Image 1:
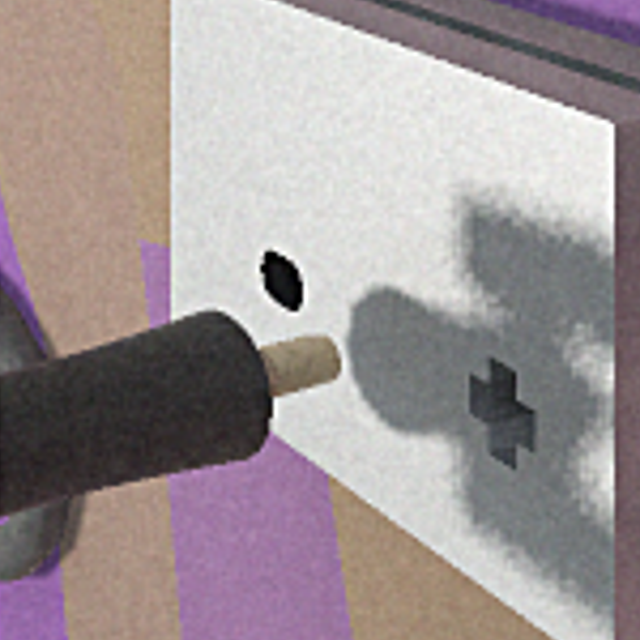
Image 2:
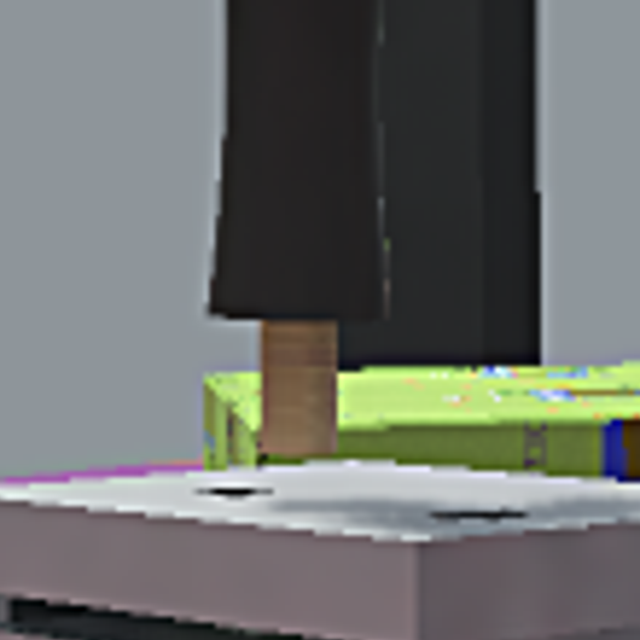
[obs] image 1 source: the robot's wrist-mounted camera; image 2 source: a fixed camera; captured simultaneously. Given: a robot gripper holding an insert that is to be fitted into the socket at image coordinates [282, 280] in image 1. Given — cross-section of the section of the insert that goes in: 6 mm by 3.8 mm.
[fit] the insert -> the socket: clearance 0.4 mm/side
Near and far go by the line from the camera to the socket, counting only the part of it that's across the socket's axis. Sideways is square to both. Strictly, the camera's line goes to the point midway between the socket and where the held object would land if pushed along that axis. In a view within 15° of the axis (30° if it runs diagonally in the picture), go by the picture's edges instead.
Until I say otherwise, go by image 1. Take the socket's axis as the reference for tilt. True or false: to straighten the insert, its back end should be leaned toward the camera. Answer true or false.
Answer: false
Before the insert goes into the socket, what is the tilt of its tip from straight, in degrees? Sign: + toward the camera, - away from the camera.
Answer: -2°
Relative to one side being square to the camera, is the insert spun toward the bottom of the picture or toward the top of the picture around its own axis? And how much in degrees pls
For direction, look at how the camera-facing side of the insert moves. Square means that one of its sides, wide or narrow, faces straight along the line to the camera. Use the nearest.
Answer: 7 degrees down
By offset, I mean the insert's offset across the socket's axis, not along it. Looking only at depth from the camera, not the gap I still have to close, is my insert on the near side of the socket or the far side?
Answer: It's on the near side.
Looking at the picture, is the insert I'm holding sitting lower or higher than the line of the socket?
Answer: lower
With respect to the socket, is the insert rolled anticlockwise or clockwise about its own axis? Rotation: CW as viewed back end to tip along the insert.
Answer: anticlockwise
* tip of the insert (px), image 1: [320, 357]
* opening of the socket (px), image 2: [235, 492]
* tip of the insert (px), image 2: [297, 453]
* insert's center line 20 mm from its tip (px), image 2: [300, 178]
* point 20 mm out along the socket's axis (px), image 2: [232, 226]
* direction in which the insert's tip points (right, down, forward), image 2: [-0.02, 1.00, 0.03]
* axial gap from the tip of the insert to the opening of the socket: 3.6 mm
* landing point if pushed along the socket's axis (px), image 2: [297, 502]
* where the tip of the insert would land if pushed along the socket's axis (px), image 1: [355, 349]
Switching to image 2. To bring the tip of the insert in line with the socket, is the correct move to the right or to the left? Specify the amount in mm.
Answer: 4.6 mm left
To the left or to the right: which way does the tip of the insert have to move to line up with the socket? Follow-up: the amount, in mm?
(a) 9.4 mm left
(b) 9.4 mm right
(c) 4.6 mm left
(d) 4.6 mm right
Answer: c
